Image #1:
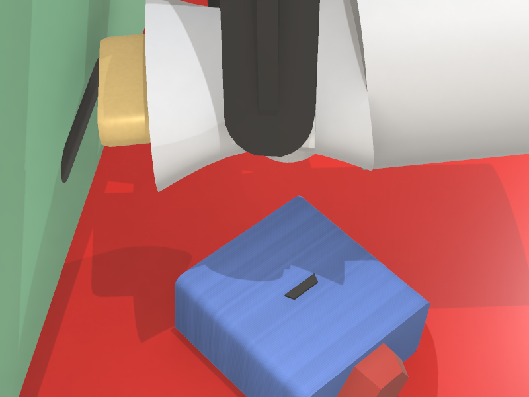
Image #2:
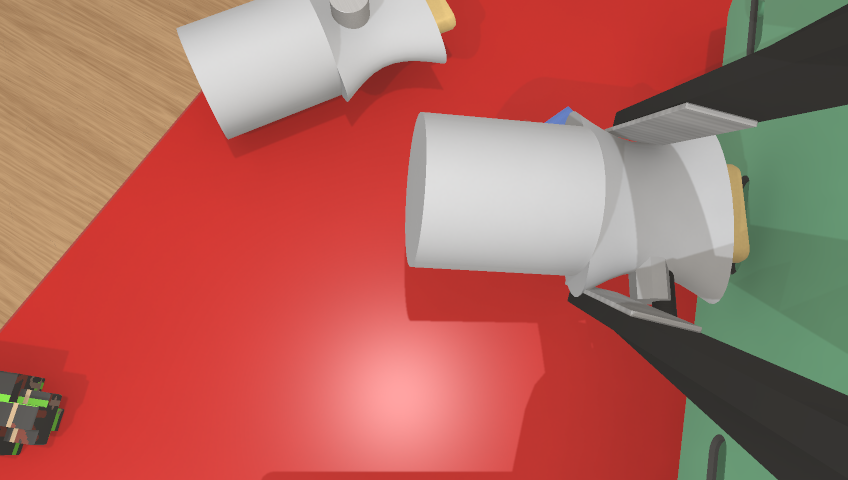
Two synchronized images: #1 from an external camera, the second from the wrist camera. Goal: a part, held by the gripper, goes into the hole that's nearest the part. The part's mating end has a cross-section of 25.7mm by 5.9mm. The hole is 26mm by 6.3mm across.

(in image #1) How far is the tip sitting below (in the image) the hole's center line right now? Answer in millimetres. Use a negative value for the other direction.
-5
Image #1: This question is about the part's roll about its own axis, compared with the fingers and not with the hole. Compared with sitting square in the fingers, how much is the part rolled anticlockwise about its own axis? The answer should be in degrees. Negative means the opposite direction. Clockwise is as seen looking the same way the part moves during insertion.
19
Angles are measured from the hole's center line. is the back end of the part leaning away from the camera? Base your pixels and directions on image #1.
yes
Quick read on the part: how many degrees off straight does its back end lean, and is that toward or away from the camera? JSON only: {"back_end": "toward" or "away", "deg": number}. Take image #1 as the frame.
{"back_end": "away", "deg": 5}
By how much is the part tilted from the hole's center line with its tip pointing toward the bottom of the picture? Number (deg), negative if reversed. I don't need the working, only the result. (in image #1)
14
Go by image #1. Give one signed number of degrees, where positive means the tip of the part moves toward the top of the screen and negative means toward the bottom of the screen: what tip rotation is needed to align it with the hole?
14
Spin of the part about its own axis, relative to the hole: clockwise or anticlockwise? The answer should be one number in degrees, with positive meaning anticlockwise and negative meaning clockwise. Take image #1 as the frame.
-3
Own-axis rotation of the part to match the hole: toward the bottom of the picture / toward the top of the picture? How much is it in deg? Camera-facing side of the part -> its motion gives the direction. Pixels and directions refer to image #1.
3 degrees down
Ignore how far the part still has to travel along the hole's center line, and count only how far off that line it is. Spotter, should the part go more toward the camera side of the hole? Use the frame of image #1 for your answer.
No
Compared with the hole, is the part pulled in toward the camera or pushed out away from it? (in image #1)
Pulled in
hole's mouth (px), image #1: (82, 118)
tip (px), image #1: (101, 90)
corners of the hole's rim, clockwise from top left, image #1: (99, 56), (101, 81), (64, 184), (61, 158)
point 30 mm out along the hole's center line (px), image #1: (252, 144)
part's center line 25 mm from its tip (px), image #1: (247, 76)
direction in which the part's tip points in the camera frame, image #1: [-1.00, 0.10, -0.01]
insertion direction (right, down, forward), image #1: [-0.99, -0.15, 0.05]
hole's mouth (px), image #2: (737, 223)
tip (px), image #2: (737, 213)
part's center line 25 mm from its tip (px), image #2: (644, 206)
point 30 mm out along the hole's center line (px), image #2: (624, 196)
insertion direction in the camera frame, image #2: [0.97, 0.24, -0.05]
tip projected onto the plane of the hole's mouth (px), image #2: (751, 216)
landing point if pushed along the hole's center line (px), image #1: (81, 87)
